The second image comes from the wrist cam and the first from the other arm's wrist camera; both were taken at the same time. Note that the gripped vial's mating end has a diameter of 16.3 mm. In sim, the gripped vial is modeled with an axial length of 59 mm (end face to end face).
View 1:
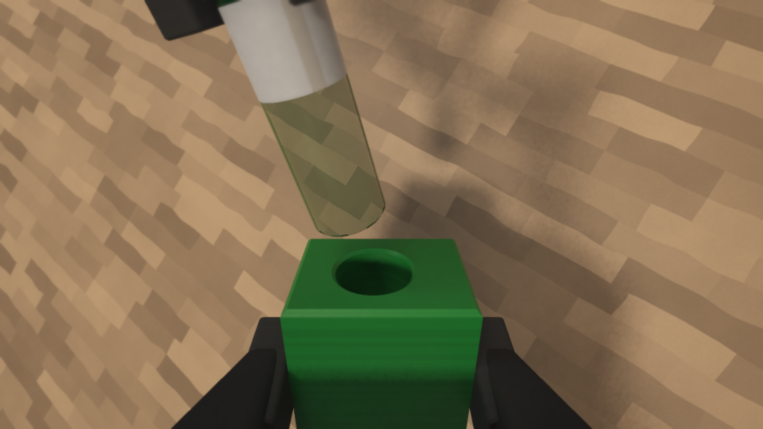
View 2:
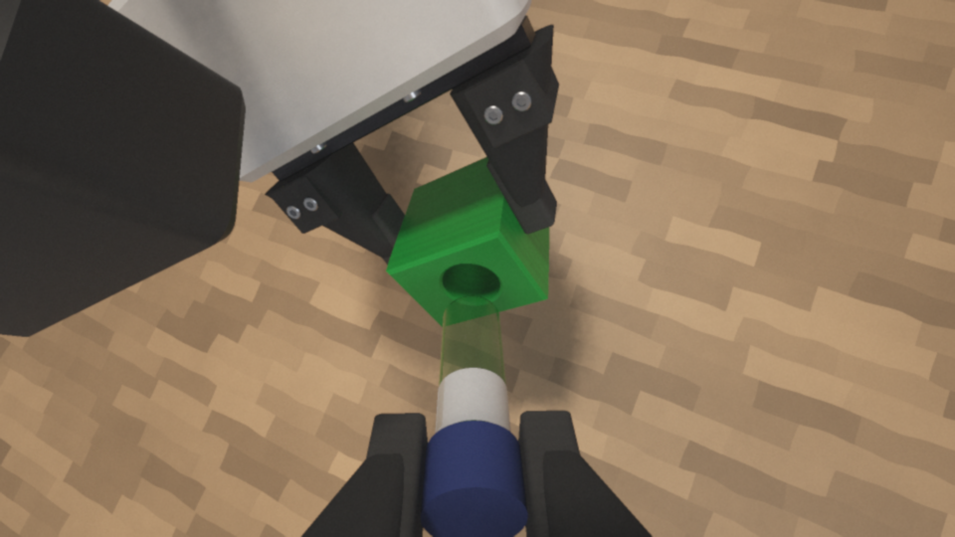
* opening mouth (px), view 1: (373, 269)
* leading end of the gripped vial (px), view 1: (350, 215)
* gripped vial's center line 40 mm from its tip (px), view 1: (278, 17)
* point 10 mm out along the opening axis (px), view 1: (373, 233)
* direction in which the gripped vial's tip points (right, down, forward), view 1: [0.25, 0.80, 0.54]
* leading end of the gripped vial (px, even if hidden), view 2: (471, 316)
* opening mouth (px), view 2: (470, 285)
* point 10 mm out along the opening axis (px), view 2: (466, 310)
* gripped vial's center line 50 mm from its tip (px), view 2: (473, 473)
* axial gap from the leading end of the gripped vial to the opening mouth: 16.3 mm
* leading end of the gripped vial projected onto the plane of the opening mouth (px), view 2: (478, 275)
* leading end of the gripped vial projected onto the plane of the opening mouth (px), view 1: (353, 277)

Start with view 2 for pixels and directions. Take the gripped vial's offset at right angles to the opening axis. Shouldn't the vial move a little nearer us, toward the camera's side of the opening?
No

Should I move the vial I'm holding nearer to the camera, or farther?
I should move it farther.

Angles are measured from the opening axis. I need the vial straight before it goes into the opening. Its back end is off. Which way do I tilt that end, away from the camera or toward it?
Away from the camera.

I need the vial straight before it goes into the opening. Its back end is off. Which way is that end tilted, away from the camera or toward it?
Toward the camera.

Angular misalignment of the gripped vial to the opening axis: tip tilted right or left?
left

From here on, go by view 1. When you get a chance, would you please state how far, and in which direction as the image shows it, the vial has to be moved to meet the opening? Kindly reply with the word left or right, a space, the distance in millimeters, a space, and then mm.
right 5.1 mm
